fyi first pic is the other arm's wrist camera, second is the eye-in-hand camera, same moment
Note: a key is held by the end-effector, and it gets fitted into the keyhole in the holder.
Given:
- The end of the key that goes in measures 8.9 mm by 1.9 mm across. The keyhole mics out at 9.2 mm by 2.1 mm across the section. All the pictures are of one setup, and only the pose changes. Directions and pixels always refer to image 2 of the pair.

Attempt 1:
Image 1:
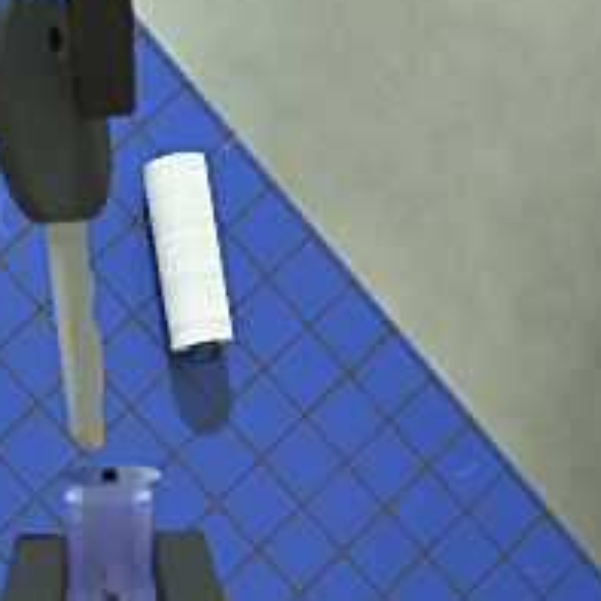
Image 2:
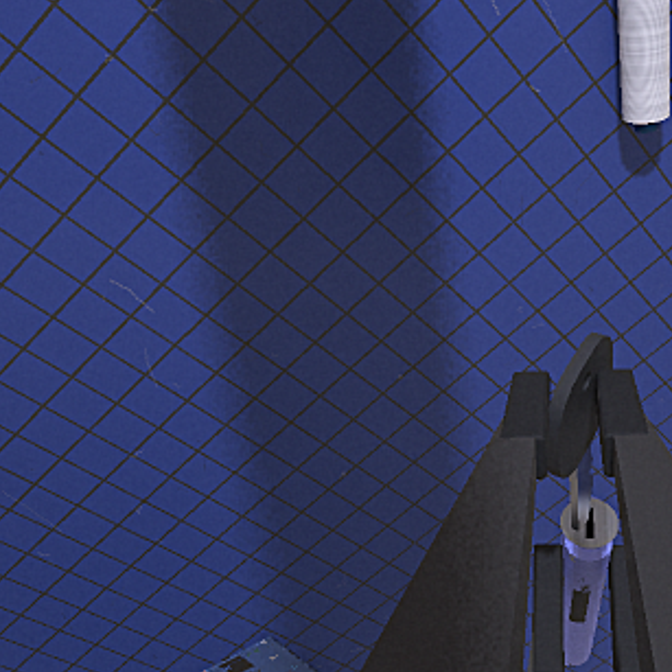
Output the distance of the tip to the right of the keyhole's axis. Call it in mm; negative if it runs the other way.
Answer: -1.7
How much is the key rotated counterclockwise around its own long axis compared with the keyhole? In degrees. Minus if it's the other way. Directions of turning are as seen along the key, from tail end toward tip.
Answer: -25
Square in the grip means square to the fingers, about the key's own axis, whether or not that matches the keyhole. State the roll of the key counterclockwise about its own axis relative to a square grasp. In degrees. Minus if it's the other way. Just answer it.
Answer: -25
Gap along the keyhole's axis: 4.6 mm

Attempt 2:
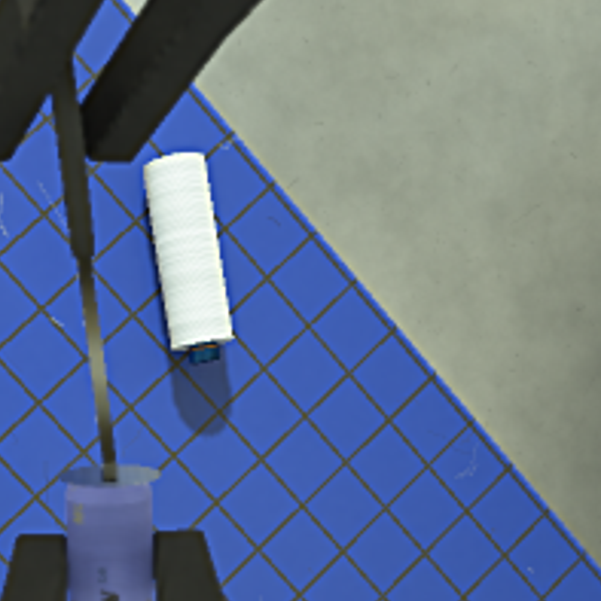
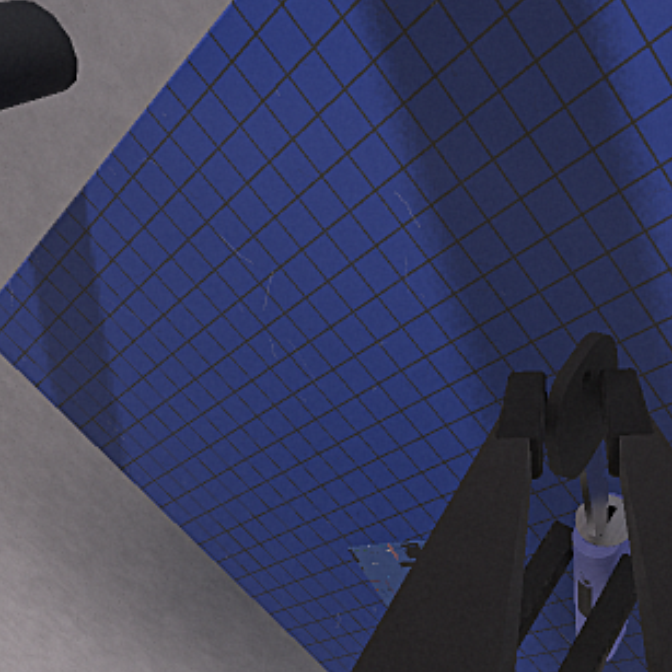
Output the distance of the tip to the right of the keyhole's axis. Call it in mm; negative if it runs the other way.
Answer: -0.9
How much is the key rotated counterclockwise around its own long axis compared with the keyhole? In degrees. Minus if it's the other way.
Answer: 2
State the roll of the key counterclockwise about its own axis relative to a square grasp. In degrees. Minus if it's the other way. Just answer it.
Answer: -28
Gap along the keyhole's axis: 0.2 mm
